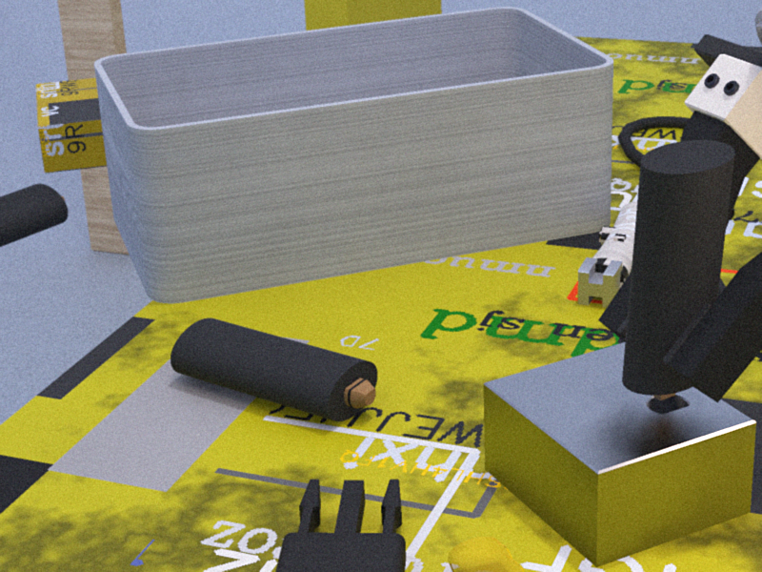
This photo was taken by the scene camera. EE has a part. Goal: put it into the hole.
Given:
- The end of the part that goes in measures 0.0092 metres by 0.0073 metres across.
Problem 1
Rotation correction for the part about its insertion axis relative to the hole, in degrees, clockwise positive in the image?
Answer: +5.2
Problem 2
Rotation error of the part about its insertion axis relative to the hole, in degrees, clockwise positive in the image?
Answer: -5.2
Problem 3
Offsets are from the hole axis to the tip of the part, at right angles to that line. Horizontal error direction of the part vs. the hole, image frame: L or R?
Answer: L
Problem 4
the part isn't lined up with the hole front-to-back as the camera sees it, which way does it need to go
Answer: back, away from the camera
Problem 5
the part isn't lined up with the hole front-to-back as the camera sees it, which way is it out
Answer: forward, toward the camera
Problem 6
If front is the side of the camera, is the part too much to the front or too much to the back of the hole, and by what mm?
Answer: Too much to the front, 1 mm.
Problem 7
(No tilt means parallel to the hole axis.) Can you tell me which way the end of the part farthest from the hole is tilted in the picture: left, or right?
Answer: Right
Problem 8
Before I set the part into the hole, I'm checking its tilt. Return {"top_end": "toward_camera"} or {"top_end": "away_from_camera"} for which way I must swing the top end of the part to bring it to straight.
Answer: {"top_end": "away_from_camera"}
